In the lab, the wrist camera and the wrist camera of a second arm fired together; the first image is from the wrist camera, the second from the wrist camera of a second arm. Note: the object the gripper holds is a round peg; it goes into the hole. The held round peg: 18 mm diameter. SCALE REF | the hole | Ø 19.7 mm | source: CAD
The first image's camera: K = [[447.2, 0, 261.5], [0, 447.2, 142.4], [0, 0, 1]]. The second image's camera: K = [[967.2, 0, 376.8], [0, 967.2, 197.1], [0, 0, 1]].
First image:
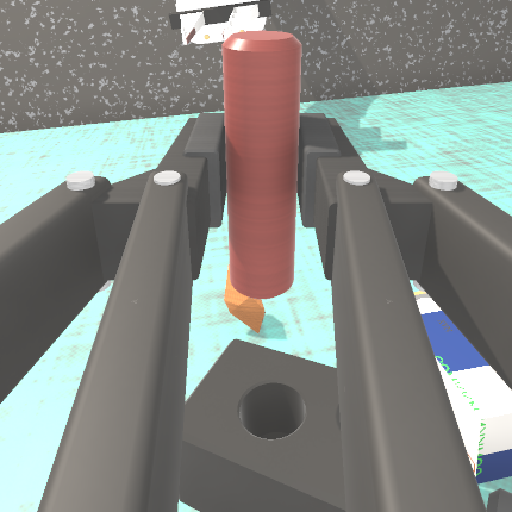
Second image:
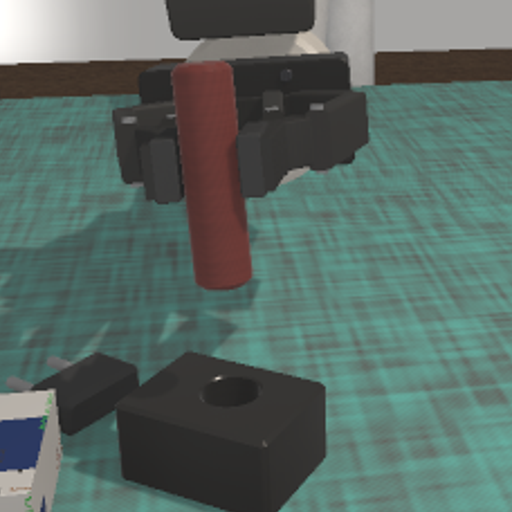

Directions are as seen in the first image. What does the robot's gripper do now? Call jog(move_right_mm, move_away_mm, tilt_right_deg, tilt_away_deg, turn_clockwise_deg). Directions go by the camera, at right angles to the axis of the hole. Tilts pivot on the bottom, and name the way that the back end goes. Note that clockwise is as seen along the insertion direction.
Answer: jog(0.2, -4.4, -4, 6, 0)
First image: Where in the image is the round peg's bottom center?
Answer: (261, 282)
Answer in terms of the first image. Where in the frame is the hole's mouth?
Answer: (272, 407)
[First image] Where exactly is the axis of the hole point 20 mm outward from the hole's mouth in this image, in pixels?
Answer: (268, 352)
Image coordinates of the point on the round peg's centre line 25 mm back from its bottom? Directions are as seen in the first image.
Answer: (261, 204)
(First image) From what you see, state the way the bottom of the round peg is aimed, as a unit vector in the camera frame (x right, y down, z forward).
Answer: [0.00, 0.93, 0.38]
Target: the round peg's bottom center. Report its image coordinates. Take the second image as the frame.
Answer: (224, 284)
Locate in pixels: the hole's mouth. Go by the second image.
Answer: (230, 390)
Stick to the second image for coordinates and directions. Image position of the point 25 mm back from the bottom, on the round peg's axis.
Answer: (216, 206)
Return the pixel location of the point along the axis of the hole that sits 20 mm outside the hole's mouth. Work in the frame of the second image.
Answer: (228, 335)
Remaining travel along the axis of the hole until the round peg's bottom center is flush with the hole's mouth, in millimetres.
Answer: 40 mm
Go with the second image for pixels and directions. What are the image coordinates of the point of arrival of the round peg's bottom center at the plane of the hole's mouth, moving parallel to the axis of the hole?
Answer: (230, 397)
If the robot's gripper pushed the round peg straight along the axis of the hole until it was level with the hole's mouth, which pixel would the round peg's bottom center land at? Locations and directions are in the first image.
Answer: (270, 395)
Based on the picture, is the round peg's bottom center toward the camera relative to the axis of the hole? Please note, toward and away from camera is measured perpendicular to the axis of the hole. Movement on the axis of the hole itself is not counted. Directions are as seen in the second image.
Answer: Yes
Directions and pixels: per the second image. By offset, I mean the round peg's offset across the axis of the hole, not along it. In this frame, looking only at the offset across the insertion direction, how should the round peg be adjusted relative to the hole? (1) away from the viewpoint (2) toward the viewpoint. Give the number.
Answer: 1
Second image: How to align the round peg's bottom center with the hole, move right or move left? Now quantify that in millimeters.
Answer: 0 mm
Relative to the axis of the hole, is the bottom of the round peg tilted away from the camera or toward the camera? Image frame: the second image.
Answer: Toward
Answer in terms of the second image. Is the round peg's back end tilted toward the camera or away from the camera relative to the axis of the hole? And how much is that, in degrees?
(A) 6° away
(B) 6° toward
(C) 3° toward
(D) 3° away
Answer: A
